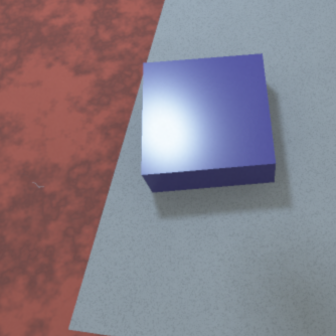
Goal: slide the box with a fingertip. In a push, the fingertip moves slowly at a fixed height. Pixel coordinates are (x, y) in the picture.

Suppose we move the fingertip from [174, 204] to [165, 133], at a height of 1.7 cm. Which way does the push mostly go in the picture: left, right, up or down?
up

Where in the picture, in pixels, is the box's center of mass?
[208, 122]

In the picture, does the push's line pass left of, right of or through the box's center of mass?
Left of it

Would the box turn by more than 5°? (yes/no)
yes
